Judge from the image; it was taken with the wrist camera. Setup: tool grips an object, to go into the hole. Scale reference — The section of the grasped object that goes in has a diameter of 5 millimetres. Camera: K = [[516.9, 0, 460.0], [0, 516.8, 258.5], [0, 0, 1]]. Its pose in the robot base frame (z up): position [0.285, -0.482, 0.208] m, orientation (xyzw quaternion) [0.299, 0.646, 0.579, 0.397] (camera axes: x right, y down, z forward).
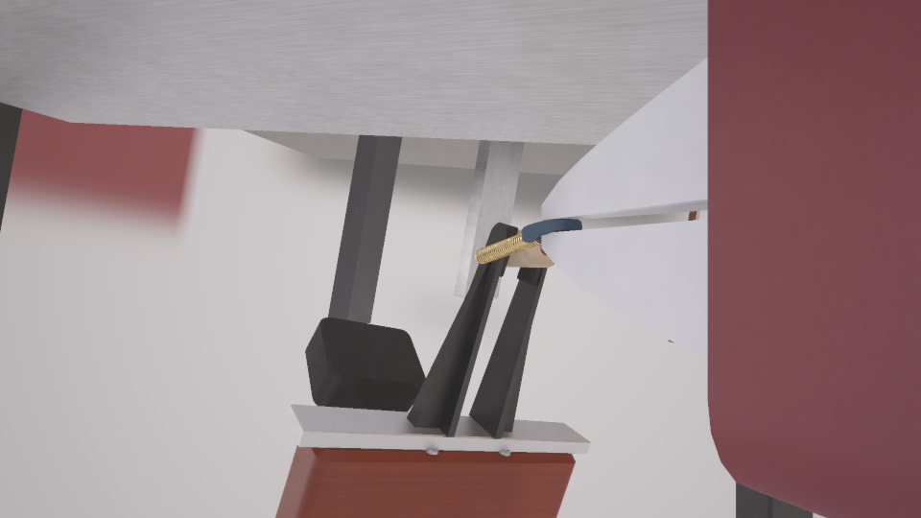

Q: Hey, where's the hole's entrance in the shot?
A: (546, 247)

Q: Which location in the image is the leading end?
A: (481, 256)

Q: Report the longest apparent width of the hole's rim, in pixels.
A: 16

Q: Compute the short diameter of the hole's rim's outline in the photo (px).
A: 12

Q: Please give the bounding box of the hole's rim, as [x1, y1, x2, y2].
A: [540, 240, 552, 255]

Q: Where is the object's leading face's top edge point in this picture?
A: (480, 249)

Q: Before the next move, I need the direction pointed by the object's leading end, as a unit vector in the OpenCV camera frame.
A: [-0.49, 0.18, 0.85]

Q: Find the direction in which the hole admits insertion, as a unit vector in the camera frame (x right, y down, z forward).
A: [-0.52, 0.00, 0.86]

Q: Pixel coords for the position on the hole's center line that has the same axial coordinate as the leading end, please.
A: (547, 247)

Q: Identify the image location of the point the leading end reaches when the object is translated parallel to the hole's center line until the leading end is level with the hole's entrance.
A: (480, 256)

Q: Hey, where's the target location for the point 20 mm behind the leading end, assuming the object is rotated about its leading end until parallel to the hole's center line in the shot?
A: (518, 256)

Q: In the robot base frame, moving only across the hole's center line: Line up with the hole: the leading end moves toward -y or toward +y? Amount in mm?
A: 27 mm +y

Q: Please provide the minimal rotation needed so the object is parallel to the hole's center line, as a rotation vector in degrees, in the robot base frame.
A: [0, 10, -3]

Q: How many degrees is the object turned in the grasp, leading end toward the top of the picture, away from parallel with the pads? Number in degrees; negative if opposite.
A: -11

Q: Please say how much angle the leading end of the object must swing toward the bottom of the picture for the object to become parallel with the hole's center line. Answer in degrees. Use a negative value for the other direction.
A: -11

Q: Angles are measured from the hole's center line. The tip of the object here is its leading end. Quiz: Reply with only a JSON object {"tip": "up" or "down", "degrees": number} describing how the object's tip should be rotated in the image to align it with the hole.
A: {"tip": "up", "degrees": 11}

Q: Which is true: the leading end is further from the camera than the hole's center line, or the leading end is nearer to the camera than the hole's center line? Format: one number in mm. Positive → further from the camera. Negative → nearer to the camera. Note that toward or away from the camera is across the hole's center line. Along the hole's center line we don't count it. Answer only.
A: -28

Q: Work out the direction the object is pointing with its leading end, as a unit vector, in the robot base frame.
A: [0.97, 0.05, 0.25]

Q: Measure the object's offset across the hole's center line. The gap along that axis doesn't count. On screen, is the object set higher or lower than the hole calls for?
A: lower

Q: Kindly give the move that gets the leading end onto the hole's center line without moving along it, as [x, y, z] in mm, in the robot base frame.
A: [0.6, 27.3, -7.4]

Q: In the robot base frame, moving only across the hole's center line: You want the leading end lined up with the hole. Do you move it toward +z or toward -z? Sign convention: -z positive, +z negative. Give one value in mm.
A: 7
